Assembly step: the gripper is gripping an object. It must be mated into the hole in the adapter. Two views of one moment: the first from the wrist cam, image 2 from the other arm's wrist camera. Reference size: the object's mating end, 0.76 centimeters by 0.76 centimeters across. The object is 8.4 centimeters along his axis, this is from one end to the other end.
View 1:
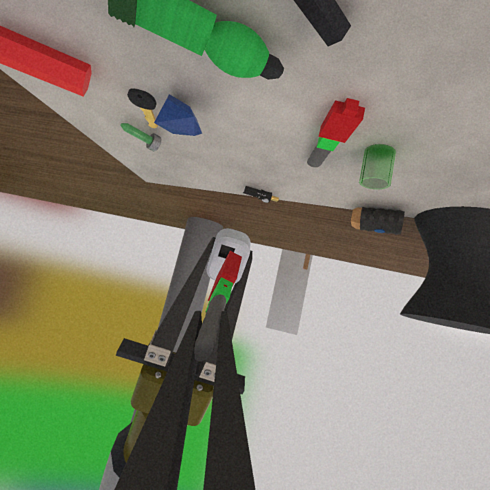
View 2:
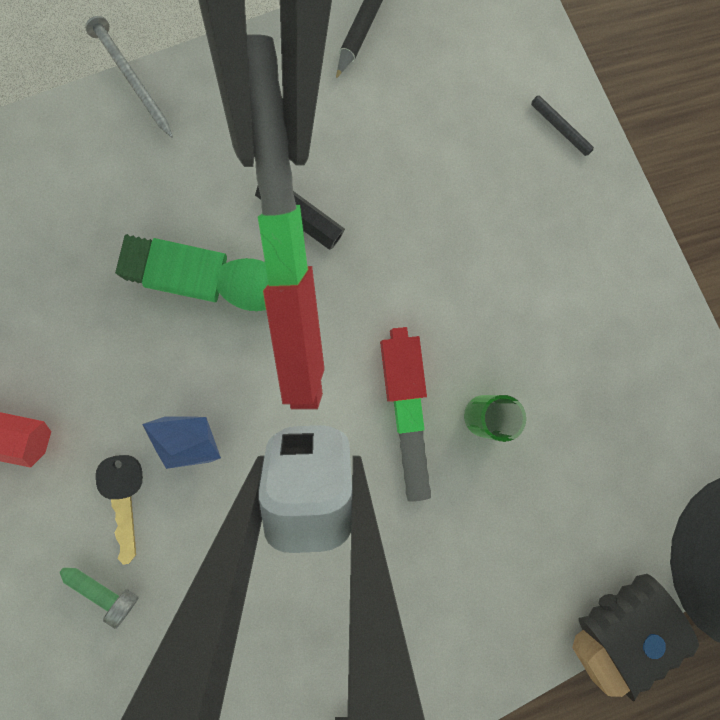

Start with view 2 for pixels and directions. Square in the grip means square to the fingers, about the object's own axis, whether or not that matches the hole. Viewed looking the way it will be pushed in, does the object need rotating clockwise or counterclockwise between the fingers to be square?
counterclockwise
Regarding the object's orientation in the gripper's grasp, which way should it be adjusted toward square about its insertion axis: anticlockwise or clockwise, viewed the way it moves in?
Anticlockwise
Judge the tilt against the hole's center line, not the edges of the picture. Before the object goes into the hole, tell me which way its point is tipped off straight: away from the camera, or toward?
Toward
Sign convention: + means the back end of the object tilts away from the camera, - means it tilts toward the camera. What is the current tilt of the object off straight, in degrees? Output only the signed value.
+5
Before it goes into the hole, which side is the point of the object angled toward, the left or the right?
It's angled toward the right.
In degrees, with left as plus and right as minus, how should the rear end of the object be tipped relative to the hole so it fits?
-4°
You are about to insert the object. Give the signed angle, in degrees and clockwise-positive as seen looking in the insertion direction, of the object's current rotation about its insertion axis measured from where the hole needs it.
+9°
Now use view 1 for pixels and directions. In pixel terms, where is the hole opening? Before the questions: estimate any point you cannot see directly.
[226, 252]
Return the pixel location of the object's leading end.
[230, 263]
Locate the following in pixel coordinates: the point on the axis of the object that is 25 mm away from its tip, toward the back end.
[224, 280]
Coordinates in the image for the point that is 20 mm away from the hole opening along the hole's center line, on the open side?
[223, 267]
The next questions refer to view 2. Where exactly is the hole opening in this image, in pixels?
[297, 443]
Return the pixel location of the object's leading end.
[307, 402]
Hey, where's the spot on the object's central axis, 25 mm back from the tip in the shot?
[294, 317]
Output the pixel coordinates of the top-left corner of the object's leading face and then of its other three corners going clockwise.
[296, 395], [323, 395], [318, 409], [290, 409]
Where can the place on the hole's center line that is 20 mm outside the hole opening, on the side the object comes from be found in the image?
[292, 385]
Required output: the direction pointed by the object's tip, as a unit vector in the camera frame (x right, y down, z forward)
[0.07, 0.89, 0.44]
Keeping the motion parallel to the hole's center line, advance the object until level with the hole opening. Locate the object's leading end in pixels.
[309, 441]
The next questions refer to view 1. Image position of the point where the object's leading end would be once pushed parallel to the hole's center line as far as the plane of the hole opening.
[232, 252]
